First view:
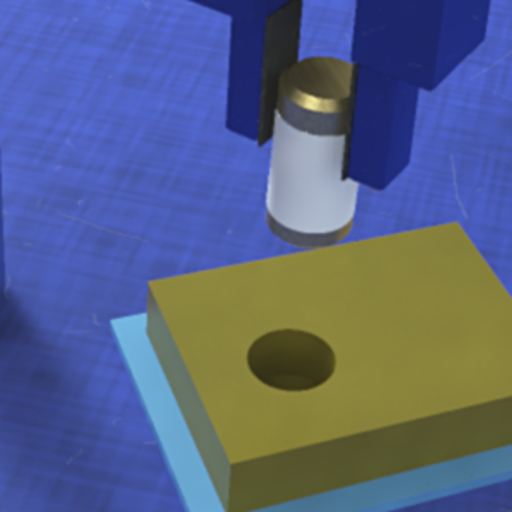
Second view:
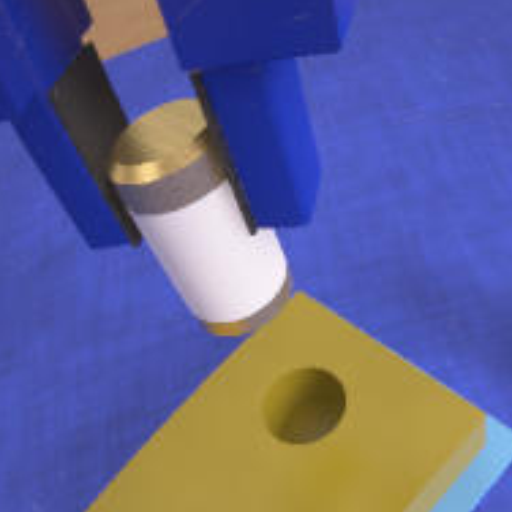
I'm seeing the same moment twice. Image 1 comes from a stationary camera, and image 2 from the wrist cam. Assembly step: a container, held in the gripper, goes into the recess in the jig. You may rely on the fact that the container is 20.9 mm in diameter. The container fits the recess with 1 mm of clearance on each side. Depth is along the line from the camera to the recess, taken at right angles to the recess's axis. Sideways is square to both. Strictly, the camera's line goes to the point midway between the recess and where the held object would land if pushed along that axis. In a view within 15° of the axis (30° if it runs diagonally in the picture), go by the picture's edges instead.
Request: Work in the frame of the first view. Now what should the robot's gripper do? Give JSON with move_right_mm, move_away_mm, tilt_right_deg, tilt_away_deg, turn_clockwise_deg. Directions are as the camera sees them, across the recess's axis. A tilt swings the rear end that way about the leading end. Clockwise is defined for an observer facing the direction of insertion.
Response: {"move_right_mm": -0.9, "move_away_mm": 0.8, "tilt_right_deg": -1, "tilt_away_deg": 2, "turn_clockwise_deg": 0}
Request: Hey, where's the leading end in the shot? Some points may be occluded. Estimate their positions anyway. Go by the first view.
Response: [308, 225]
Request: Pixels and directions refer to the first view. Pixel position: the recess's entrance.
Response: [291, 359]
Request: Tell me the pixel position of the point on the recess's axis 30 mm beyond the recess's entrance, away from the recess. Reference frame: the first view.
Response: [300, 268]
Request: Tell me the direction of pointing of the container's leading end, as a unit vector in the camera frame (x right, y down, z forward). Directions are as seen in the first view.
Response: [-0.12, 0.81, 0.58]
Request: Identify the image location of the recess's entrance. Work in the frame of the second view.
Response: [303, 404]
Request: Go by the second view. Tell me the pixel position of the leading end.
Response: [246, 299]
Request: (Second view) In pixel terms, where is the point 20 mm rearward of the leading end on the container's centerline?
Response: [210, 231]
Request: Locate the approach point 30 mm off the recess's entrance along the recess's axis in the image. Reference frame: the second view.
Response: [270, 340]
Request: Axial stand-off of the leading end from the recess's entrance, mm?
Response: 44.3 mm
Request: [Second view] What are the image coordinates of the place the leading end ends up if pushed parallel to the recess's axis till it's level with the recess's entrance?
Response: [299, 403]
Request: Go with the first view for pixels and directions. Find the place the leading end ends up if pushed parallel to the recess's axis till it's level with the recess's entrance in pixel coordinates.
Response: [295, 362]
